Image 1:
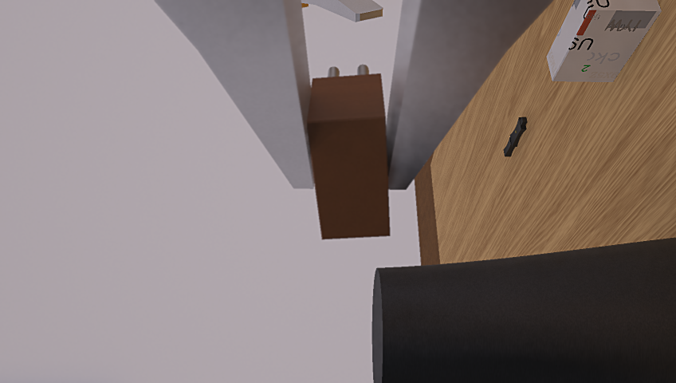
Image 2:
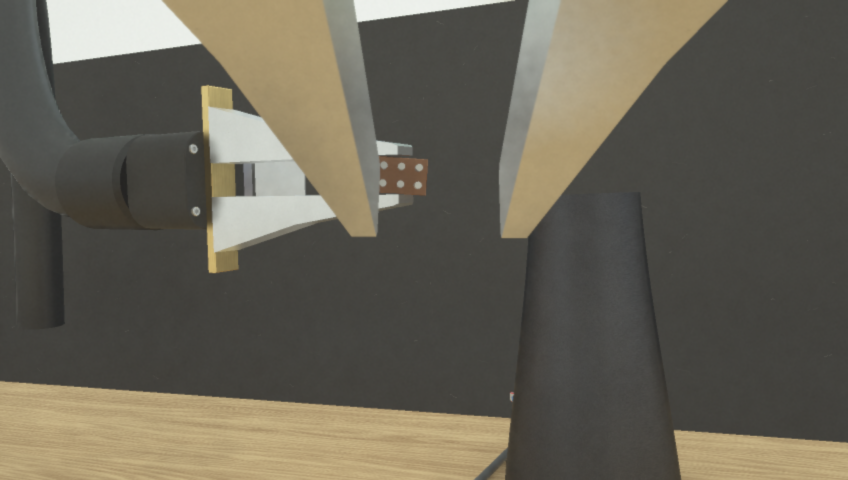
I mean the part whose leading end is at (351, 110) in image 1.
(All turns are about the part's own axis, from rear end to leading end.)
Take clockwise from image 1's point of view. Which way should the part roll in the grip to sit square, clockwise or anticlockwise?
Clockwise
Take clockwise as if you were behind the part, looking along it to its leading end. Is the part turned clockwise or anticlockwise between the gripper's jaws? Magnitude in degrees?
5 degrees anticlockwise
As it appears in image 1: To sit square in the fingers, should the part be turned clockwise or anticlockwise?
Clockwise
